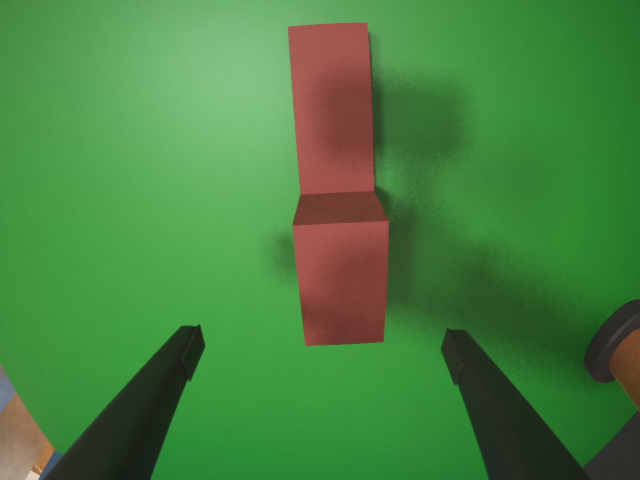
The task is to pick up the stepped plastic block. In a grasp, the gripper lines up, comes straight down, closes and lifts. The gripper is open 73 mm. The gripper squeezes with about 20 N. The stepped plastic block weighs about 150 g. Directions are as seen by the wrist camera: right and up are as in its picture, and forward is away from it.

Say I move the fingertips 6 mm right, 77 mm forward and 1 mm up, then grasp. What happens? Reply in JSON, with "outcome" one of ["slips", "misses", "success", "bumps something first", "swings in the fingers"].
{"outcome": "success"}

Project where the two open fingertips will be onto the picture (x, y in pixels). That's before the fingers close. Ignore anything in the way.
(262, 293) and (401, 295)

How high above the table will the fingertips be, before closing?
25 mm
